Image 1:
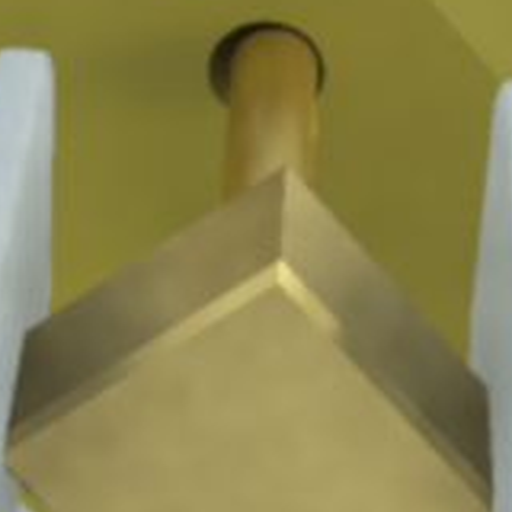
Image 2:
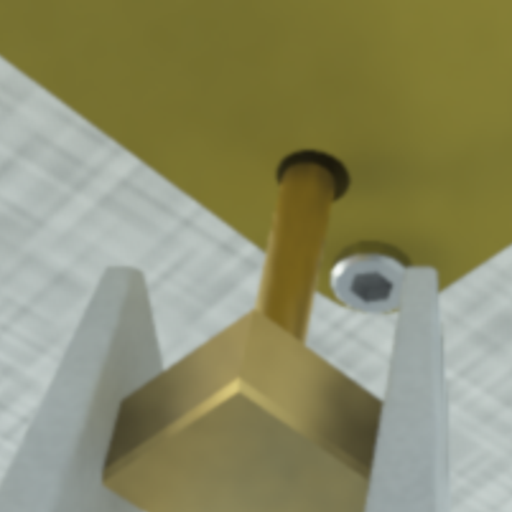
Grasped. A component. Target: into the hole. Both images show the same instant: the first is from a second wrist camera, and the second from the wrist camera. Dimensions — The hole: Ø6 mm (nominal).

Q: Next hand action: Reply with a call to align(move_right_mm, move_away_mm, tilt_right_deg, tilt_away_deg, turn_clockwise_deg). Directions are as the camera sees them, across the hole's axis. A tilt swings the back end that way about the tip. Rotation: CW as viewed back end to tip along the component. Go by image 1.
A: align(-0.4, 0.5, 0, 0, 0)
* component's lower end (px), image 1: x=274, y=66
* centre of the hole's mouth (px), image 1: x=266, y=72
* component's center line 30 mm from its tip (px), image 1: x=250, y=432
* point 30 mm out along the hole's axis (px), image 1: x=240, y=438
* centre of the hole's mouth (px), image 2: x=313, y=177
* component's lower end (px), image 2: x=308, y=183
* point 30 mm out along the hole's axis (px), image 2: x=259, y=447
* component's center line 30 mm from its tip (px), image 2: x=254, y=453
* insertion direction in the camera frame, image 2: [-0.02, -0.66, 0.75]
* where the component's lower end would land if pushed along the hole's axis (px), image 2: x=308, y=182
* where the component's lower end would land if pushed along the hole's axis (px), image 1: x=274, y=64
